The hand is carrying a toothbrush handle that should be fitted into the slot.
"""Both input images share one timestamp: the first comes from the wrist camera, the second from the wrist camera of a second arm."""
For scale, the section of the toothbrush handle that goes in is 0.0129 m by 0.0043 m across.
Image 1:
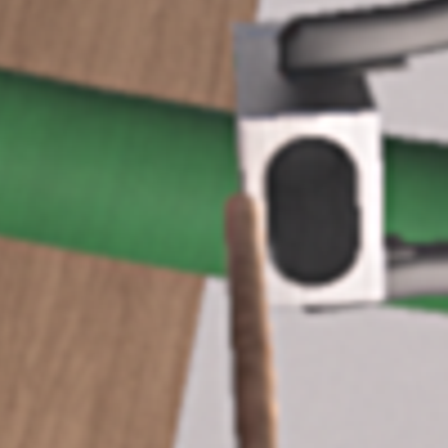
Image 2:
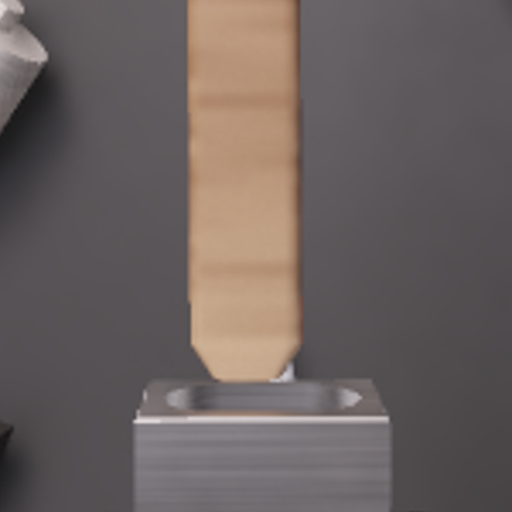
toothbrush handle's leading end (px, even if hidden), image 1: [242, 228]
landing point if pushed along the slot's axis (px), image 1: [242, 228]
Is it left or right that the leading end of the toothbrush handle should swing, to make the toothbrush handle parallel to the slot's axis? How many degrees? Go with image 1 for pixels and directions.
0°
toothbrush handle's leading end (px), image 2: [247, 377]
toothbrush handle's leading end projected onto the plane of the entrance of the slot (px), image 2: [247, 378]
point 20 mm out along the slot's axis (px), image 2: [260, 211]
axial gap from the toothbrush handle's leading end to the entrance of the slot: 0.2 mm
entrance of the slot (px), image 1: [312, 212]
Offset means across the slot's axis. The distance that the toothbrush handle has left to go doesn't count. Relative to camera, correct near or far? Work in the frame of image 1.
Near
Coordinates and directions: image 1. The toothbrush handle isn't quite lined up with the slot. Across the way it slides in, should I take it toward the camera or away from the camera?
toward
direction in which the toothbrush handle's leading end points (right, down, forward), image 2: [0.01, 1.00, 0.00]
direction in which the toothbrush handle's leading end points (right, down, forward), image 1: [-0.02, -0.28, 0.96]
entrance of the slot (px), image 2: [261, 397]
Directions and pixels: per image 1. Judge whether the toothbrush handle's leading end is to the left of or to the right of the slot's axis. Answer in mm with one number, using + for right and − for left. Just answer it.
-9.1
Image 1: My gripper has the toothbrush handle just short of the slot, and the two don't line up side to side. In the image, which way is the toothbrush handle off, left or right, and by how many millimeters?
Left, 9.1 mm
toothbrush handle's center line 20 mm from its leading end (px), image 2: [245, 202]
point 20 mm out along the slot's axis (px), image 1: [324, 279]
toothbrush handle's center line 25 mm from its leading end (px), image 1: [248, 316]
